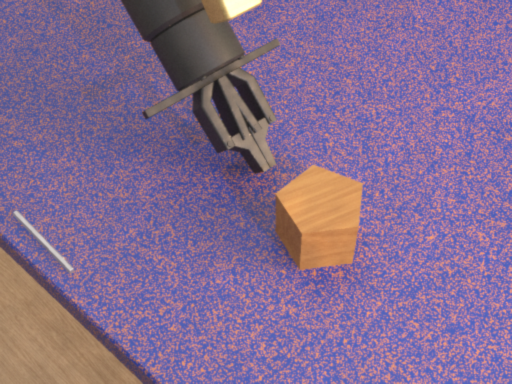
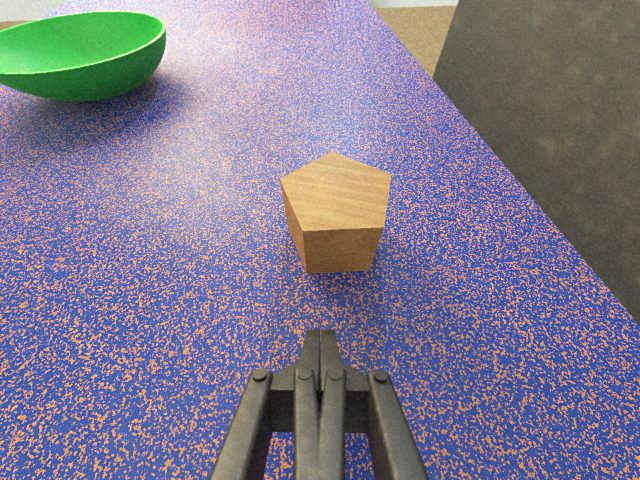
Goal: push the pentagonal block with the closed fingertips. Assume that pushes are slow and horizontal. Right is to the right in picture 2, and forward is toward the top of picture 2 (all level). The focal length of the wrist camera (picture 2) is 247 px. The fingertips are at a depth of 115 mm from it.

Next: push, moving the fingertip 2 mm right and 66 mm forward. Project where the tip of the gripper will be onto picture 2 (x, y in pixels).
(322, 231)

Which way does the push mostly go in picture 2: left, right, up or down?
up

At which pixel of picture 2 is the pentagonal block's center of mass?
(335, 216)

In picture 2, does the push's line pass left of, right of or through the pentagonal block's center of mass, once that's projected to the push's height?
Left of it

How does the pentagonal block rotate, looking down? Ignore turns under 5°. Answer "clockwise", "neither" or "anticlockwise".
clockwise
